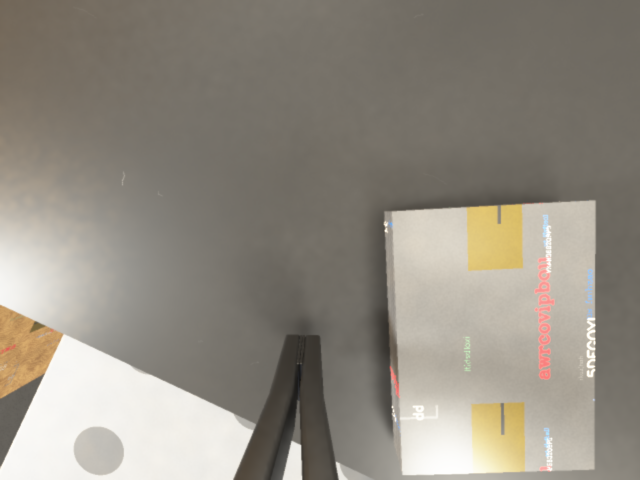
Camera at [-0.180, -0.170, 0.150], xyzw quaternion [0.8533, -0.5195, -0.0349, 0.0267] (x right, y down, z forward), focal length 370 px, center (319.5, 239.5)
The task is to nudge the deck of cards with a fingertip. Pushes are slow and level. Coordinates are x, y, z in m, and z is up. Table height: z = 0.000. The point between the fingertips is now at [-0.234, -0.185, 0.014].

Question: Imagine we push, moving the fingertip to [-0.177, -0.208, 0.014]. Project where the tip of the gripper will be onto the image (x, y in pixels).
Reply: [427, 249]

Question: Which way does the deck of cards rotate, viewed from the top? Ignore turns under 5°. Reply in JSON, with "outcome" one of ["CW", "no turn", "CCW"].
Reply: {"outcome": "CW"}

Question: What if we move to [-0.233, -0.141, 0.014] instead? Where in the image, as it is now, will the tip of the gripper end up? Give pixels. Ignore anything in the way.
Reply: [199, 299]
